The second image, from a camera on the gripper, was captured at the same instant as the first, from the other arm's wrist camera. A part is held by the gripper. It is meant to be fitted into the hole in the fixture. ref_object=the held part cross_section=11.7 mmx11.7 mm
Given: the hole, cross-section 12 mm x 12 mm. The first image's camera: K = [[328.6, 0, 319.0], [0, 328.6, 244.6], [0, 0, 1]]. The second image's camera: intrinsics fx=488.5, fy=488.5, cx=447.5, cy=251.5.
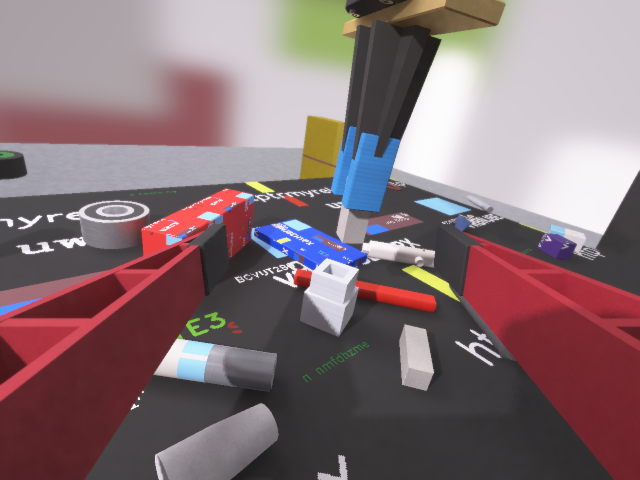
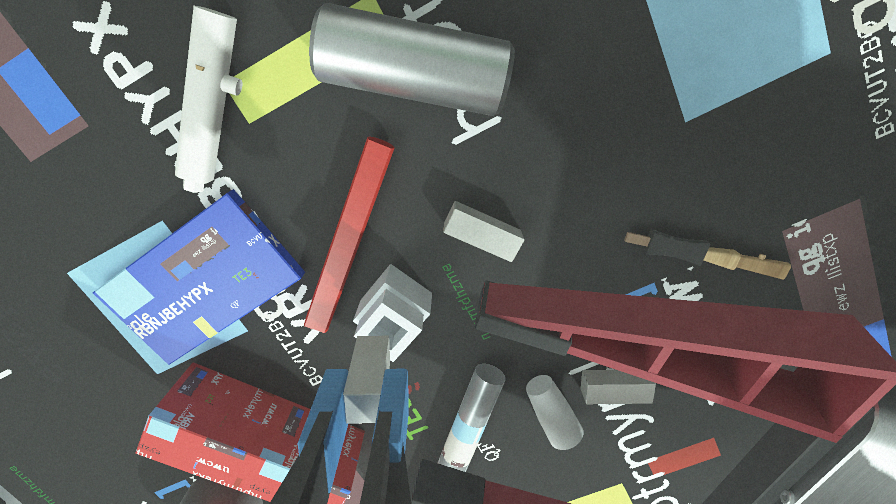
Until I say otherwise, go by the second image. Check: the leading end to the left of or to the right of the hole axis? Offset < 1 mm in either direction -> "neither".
Left
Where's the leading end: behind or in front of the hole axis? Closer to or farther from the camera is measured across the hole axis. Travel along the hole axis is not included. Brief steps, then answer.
The second image: leading end at (374, 348), hole at (387, 333)
The first image: leading end at (349, 238), hole at (336, 270)
Let g be the gap along the axis, d the offset away from the second image's camera, and s the offset to the right in the second image
s ≈ -3.8 mm
In the second image it looks 6.5 mm out along the axis: 0.54 g + 0.84 d + 0.01 s = 6.5
In the first image it looks 18.3 mm out along the axis: 0.88 g - 0.06 d - 0.47 s = 18.3
Solving: g = 18.5 mm, d = -4.1 mm
So: In front
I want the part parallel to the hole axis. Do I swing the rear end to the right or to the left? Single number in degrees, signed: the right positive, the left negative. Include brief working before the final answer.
Leading end at (374, 348)
30 mm back along its center line: (364, 403)
If it were straight, that would be at (359, 402)
The difference has a component of 4.6 px to the right
At about 3.17 px/mm, that's 4.6 / 3.17 = 1.5 mm
Its rear end leans asin(1.5 / 30) = 3° that way, so its leading end points to the left
So: -3
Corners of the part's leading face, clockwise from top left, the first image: (336, 233), (356, 234), (363, 244), (342, 243)
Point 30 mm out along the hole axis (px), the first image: (346, 220)
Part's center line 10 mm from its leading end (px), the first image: (353, 221)
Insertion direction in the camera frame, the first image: [-0.15, 0.90, 0.42]
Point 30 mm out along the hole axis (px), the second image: (377, 378)
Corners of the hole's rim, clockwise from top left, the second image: (384, 315), (408, 331), (391, 350), (367, 335)
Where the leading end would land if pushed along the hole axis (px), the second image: (380, 322)
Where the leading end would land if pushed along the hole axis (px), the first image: (343, 268)
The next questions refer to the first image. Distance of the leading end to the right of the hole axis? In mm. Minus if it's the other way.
+3.6
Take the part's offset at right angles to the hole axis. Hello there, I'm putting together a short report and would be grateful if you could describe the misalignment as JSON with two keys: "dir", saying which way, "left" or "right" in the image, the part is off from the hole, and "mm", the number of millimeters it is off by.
{"dir": "right", "mm": 3.6}
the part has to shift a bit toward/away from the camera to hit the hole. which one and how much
toward, 4.3 mm
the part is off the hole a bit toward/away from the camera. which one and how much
away, 4.3 mm
